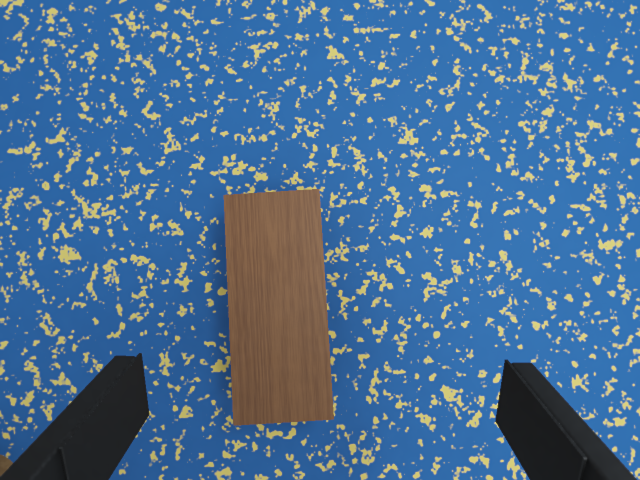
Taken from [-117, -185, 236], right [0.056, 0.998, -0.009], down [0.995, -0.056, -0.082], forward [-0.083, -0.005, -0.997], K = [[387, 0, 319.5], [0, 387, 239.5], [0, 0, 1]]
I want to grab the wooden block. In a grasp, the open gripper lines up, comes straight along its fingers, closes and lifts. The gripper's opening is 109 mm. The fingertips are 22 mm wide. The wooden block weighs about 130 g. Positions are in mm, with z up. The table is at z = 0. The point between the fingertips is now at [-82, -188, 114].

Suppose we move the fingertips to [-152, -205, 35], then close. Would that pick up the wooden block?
Yes.
